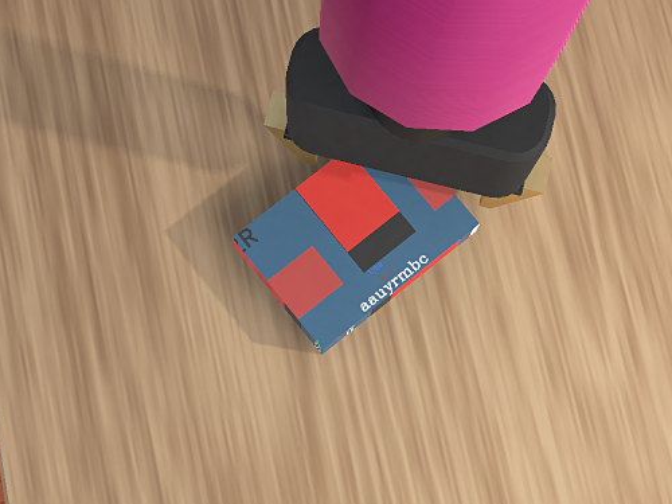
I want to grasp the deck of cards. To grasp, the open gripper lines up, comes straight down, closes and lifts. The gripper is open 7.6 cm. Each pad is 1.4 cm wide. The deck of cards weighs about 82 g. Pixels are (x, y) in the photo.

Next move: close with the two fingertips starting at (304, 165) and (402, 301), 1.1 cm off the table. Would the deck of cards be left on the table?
No.
